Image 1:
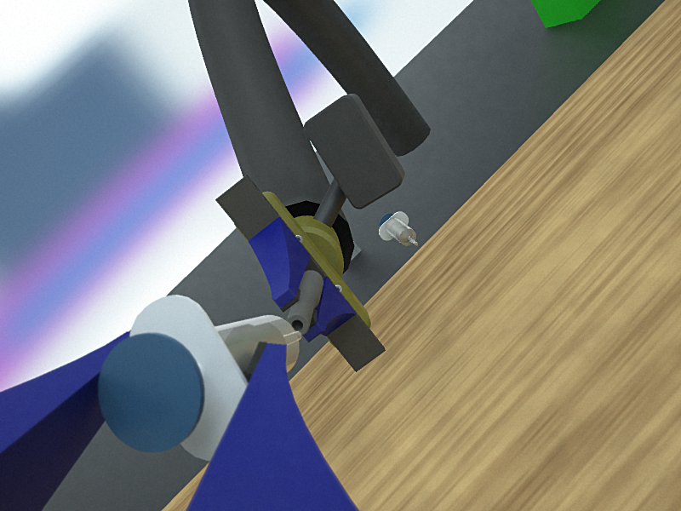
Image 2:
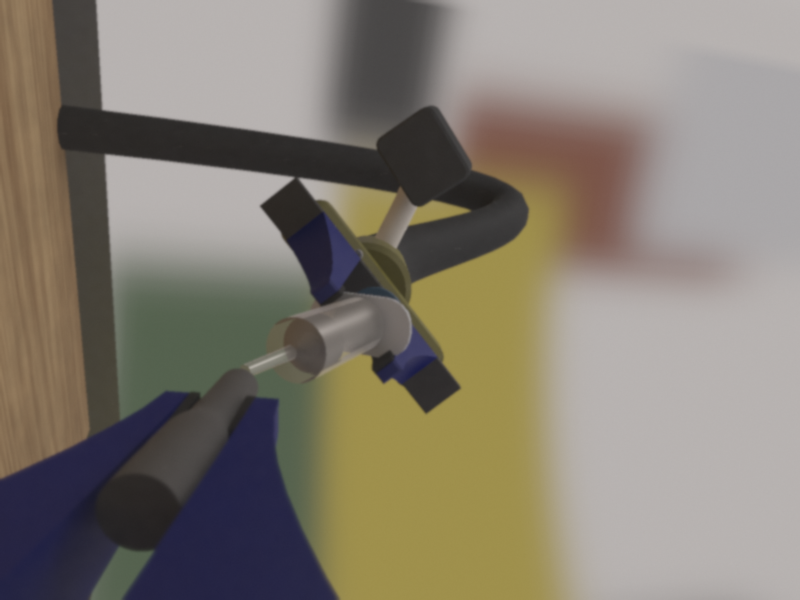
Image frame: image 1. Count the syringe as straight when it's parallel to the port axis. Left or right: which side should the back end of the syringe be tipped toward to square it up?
Right

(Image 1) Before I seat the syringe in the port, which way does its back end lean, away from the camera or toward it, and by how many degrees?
Toward the camera, by 11 degrees.

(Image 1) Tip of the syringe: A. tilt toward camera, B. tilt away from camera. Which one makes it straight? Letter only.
A

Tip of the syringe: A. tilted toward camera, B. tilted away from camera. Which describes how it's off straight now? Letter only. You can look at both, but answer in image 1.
B

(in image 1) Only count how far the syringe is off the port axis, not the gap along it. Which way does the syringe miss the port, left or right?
right

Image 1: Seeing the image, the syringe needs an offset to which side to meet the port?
The left
